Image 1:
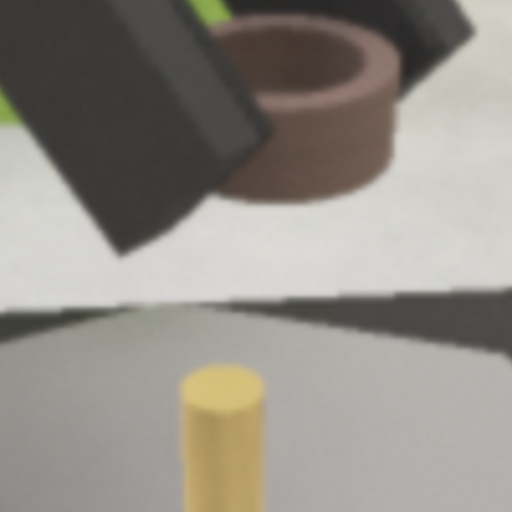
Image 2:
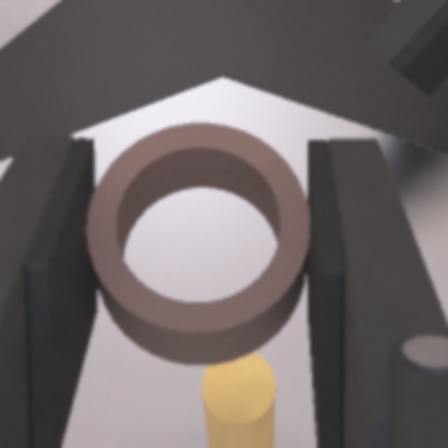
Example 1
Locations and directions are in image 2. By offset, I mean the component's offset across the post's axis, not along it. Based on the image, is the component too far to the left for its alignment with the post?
Yes
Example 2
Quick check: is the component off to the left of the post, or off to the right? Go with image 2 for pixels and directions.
It's off to the left.
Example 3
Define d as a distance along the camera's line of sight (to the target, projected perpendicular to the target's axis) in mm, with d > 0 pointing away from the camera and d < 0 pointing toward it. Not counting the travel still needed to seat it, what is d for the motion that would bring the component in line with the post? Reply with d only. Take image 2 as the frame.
-5
